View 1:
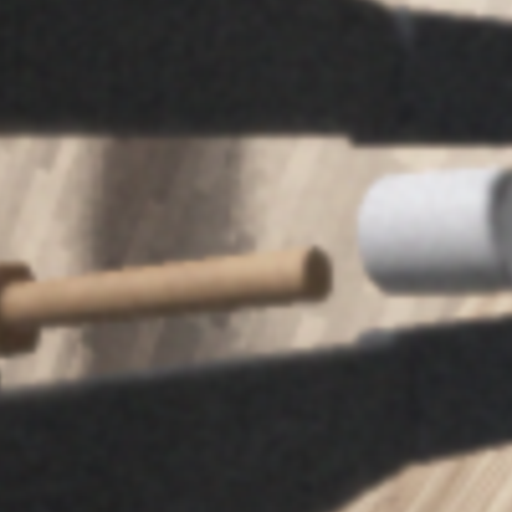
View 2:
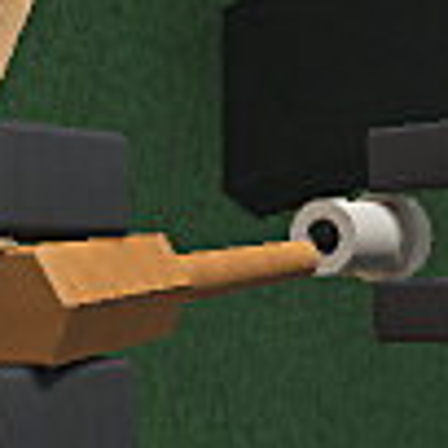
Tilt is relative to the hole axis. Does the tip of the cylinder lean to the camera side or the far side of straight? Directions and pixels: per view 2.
It leans to the far side, by 8°.

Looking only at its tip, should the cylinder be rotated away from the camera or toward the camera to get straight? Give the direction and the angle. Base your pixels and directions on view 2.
Toward the camera, 8°

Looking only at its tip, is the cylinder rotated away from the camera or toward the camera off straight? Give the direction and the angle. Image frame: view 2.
Away from the camera, 8°

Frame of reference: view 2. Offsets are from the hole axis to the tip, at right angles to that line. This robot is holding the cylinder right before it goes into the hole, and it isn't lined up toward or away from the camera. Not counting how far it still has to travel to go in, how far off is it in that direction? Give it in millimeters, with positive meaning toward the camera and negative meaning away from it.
+1.5 mm

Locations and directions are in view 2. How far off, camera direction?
1.5 mm too close to the camera.

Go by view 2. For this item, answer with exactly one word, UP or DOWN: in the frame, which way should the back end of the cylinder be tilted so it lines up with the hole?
UP

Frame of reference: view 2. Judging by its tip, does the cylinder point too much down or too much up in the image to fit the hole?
up

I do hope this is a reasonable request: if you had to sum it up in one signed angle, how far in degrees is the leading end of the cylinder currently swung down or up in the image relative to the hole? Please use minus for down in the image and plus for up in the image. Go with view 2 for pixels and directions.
+2°

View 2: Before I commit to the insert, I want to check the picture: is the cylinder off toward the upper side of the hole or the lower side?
It's off toward the lower side in the picture.
